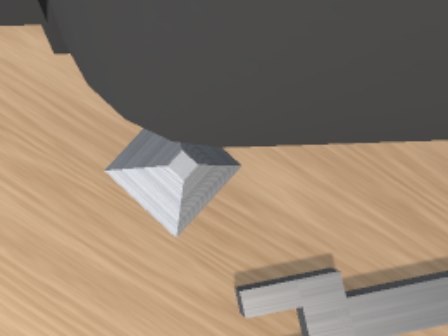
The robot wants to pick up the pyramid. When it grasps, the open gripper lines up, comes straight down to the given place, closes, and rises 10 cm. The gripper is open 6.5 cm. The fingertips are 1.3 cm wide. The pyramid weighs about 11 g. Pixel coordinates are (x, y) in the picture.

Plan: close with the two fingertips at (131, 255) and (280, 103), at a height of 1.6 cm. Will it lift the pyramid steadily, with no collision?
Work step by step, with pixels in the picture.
Way in: clear.
The fingers overlap it by 1.2 cm from their tips.
Width at the pads: 1.6 cm
Once gripped, the pads press on it about 25° from head-on.
Weight: about 11 g
Center of mass: (175, 167), 0.5 cm horizontally from the middle of where it's gripped
The pads can hold that.
Answer: Yes
